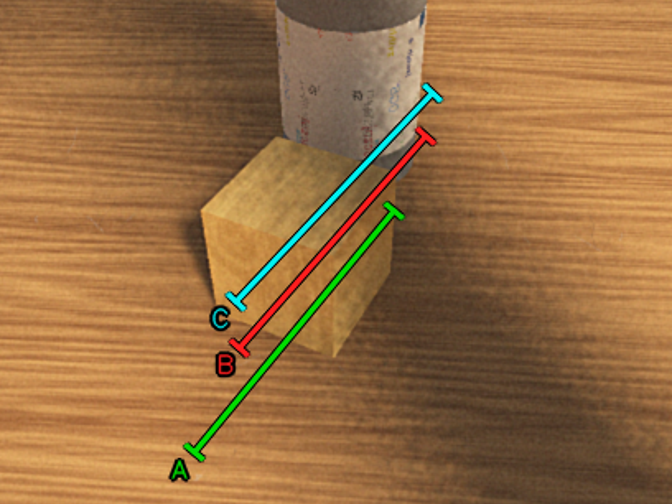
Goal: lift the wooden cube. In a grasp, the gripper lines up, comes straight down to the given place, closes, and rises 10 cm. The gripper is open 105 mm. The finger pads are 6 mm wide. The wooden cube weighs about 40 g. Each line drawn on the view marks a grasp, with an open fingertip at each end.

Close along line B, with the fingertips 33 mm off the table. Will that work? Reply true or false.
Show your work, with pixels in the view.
Open fingertips: [239, 348] and [425, 136]
Way in: clear.
The fingers overlap it by 8 mm from their tips.
Width at the pads: 40 mm
Once gripped, the pads press on it head-on.
Weight: about 40 g
Center of mass: [304, 244], 14 mm horizontally from the middle of where it's gripped
The pads can hold that.
Answer: true
